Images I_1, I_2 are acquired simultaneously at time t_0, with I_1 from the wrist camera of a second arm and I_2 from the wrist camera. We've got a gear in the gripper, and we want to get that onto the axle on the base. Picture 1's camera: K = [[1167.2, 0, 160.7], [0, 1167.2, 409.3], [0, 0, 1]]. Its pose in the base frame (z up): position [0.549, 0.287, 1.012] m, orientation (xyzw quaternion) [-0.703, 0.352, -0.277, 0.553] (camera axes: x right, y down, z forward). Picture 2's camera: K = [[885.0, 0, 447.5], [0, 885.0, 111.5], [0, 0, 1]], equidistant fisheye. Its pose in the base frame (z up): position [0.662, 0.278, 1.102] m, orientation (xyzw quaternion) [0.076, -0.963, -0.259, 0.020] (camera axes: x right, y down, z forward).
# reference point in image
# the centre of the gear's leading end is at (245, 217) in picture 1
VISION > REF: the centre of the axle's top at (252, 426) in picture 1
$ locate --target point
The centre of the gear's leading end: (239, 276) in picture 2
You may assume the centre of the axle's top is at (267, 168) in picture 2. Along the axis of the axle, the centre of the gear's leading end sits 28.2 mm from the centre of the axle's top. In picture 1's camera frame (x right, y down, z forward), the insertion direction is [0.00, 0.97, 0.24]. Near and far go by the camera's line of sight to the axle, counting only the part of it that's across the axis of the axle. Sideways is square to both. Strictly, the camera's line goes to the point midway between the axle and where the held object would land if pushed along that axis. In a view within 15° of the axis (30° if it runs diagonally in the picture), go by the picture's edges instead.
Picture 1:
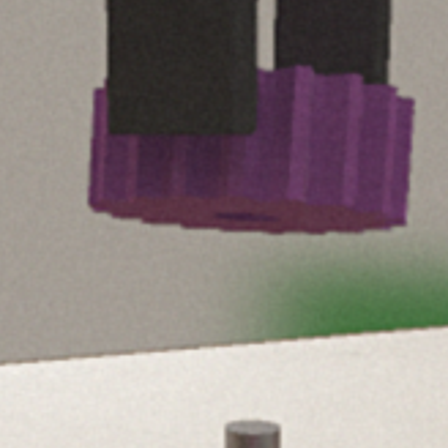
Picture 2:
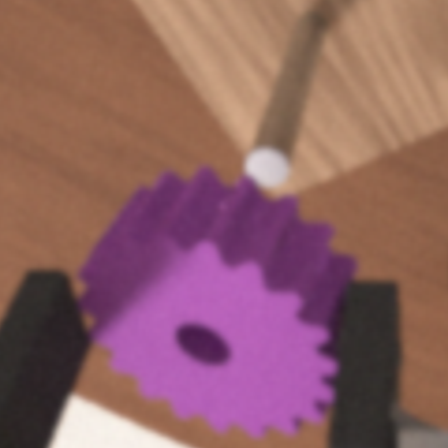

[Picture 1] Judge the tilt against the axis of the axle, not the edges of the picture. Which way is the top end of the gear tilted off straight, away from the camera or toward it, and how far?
Away from the camera, 11 degrees
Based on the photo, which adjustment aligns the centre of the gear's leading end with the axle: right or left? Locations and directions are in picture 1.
Right
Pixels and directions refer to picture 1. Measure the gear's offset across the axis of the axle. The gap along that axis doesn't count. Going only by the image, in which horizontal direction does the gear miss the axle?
Leftward
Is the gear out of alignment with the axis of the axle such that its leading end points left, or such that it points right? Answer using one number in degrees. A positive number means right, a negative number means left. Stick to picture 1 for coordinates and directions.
-3
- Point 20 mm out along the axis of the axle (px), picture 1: (255, 280)
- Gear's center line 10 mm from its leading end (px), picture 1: (250, 140)
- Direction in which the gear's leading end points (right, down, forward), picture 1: [-0.06, 1.00, 0.05]
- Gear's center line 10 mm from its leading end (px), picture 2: (215, 321)
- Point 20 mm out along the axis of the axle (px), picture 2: (246, 236)
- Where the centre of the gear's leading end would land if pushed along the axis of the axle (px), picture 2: (269, 175)
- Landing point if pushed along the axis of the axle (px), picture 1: (242, 425)
